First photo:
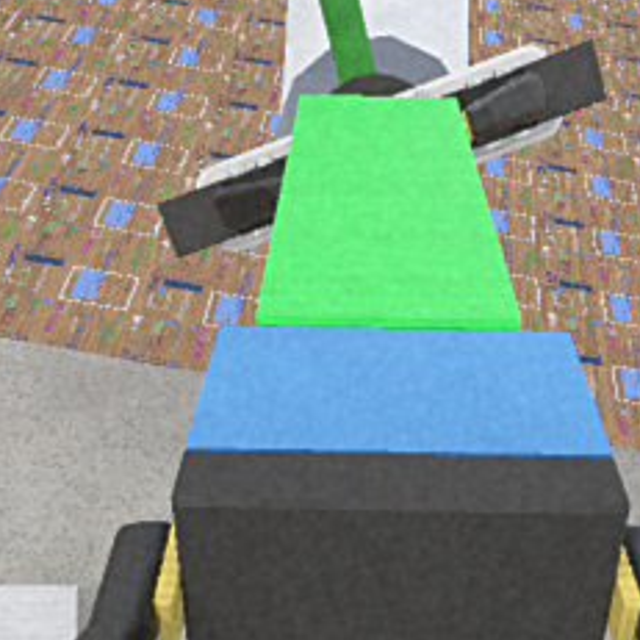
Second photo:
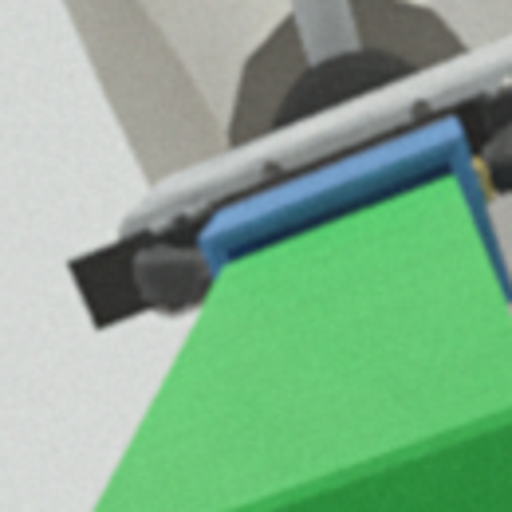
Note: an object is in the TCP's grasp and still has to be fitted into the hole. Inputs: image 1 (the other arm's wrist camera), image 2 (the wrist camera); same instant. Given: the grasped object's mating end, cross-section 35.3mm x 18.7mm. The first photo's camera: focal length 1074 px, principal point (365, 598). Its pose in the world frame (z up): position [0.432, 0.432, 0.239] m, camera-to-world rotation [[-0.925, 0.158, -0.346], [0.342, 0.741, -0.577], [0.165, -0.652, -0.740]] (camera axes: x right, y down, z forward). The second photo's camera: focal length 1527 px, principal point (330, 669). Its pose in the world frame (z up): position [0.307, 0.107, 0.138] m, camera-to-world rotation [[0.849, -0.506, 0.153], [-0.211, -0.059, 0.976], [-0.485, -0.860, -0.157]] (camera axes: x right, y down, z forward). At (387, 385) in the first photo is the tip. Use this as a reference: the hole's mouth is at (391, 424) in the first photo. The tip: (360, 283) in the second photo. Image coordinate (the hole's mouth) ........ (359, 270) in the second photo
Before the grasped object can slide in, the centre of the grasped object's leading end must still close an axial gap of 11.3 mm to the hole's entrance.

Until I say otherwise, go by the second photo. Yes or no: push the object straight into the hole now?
Yes. It's lined up and straight, so slide it straight in.

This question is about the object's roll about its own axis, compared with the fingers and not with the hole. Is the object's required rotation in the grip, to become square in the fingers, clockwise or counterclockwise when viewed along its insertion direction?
Clockwise

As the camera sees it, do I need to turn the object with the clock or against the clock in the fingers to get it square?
with
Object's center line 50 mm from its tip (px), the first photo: (381, 257)
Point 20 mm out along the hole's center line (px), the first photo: (389, 358)
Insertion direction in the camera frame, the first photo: [-0.01, 0.60, -0.80]
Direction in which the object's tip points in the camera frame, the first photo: [0.00, 0.60, -0.80]
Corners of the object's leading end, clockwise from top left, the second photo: (232, 269), (449, 183), (488, 296), (275, 377)
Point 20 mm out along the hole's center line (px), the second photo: (356, 295)
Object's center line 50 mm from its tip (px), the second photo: (356, 359)
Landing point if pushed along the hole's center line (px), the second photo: (361, 269)
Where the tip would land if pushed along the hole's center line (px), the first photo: (387, 424)
